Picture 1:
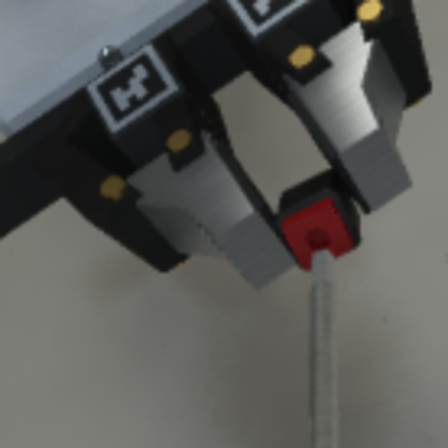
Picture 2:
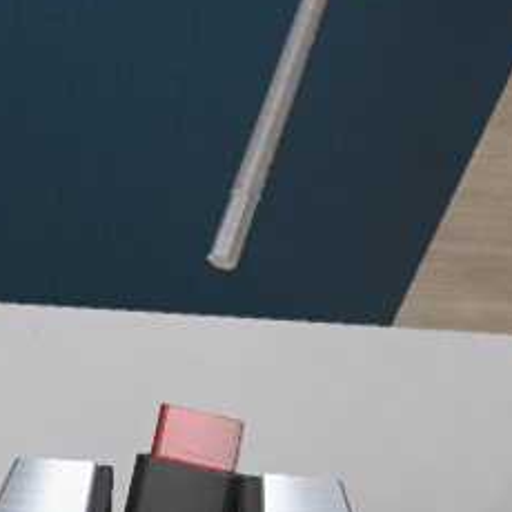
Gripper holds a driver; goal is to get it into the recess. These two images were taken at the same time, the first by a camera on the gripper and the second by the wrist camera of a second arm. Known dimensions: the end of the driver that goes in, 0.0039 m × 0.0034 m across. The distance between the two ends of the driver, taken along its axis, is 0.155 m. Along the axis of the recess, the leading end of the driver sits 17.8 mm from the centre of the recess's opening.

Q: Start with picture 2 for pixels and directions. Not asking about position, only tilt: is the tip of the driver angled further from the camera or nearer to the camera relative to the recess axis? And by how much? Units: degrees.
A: 13° nearer
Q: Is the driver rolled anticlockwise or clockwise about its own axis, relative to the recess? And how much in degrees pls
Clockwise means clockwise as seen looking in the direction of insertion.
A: Unclear from this view: probably between 13° clockwise and 22° anticlockwise. I'd look again from closer, or from another side.
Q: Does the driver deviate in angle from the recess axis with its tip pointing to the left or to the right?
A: left
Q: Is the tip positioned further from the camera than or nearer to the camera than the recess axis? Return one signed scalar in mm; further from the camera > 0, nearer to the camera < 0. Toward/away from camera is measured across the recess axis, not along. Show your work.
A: Picture 2: tip at (221, 263), recess at (204, 412)
Picture 1: tip at (323, 259), recess at (317, 238)
Let g be the gap along the axis, d the offset away from picture 2's camera, and s the offset to the right in picture 2
s ≈ -1.6 mm
In picture 2 it looks 17.8 mm out along the axis: 1.0 g - 0.02 d = 17.8
In picture 1 it looks 3.2 mm out along the axis: 0.25 g + 0.78 d + 0.58 s = 3.2
Solving: g = 17.8 mm, d = -0.4 mm
Final answer: -0.4
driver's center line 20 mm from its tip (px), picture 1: (323, 327)
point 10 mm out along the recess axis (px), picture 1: (316, 254)
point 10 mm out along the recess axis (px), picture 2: (221, 328)
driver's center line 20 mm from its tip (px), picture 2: (265, 138)
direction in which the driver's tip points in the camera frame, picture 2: [-0.32, 0.74, -0.59]
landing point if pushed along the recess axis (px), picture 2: (191, 409)
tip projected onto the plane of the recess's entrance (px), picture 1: (324, 231)
